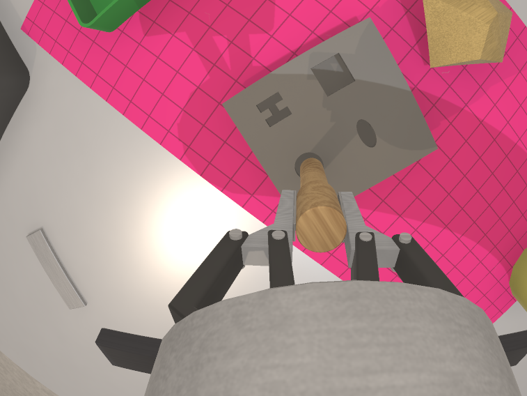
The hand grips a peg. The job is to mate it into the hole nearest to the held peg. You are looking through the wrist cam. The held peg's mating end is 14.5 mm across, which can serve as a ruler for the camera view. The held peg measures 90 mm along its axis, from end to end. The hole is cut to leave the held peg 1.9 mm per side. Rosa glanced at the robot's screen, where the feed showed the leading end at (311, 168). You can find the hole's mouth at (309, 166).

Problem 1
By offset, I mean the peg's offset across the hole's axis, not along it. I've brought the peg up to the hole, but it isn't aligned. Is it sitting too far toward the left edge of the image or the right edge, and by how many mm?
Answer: The right edge, 1 mm
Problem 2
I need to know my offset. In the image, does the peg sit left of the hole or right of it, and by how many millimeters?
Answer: Right of it, 1 mm
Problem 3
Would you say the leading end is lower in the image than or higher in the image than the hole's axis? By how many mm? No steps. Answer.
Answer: 1 mm lower
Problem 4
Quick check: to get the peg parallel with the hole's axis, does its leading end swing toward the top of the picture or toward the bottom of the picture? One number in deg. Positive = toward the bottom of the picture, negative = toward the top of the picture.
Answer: 0
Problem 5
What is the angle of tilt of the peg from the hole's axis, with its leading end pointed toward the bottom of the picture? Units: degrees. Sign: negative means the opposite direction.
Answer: 0
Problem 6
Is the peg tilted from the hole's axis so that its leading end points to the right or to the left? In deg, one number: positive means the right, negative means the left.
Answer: 0
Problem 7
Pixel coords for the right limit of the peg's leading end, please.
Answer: (321, 168)
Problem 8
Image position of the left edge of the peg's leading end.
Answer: (301, 168)
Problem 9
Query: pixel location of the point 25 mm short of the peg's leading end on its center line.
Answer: (313, 180)
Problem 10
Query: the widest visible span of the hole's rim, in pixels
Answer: 29
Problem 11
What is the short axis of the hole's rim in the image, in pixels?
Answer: 28
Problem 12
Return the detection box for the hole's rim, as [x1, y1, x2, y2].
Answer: [294, 152, 323, 180]
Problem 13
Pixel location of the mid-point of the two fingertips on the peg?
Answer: (316, 199)
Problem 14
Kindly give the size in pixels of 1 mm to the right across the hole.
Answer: 1.6
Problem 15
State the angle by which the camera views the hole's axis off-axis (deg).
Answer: 14
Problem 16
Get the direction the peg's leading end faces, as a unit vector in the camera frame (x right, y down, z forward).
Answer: [0.04, -0.33, 0.94]
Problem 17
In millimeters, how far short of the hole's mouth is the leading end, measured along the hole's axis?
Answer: Hard to tell when looking along the axis: probably 0 to 7 mm. A side view would settle it.
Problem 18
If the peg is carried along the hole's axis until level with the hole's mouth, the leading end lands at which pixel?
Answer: (311, 167)
